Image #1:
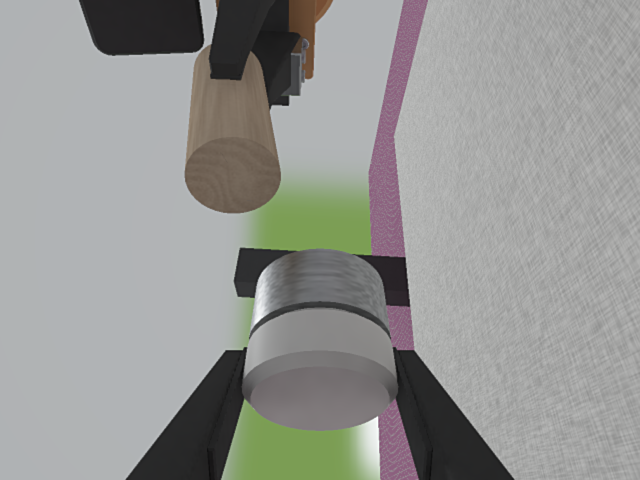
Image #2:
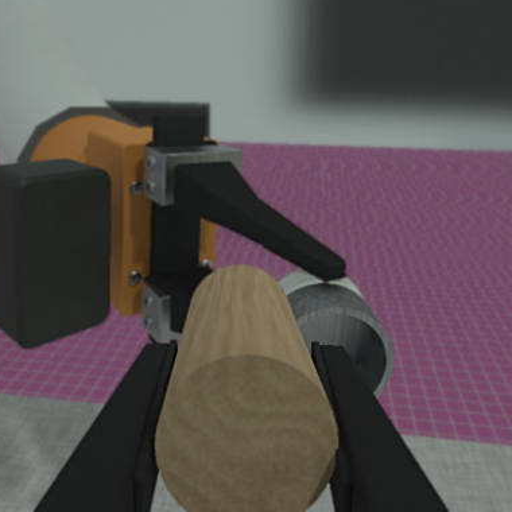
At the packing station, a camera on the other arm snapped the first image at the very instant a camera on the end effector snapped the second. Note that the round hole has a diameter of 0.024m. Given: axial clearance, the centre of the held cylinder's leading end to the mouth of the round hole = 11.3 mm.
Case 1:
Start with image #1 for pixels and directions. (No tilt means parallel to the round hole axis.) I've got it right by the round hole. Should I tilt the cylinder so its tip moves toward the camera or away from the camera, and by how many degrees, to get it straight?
Tip toward the camera, 1.8°
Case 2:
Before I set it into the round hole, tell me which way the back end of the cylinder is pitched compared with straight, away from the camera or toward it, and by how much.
Toward the camera by 1.8°
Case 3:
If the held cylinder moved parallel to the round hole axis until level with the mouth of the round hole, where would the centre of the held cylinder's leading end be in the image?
[224, 214]
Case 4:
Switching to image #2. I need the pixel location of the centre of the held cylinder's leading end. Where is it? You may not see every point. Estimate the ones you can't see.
[239, 314]
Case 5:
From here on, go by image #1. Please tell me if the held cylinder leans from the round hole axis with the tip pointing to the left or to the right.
Right
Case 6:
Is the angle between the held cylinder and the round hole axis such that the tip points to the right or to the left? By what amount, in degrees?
10.5° right
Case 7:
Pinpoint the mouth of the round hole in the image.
[320, 293]
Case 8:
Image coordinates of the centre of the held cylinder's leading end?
[234, 178]
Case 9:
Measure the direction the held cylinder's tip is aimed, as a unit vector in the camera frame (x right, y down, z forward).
[0.18, 0.71, -0.68]
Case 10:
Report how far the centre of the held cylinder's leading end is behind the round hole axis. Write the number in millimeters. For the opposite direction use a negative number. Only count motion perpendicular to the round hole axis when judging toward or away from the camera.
-19.3
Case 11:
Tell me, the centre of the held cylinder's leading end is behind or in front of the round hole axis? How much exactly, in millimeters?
19.3 mm in front
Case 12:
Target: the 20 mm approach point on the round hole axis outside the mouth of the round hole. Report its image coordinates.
[320, 232]
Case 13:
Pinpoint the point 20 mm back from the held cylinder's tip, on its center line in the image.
[231, 126]
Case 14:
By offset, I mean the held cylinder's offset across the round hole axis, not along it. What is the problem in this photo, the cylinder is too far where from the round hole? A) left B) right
A
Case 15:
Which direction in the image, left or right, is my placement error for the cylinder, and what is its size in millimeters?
Left, 20.2 mm
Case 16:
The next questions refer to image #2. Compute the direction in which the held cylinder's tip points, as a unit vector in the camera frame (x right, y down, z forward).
[-0.02, -0.06, 1.00]
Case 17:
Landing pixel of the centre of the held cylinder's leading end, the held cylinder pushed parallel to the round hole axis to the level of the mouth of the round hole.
[236, 289]
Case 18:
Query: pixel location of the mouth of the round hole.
[332, 364]
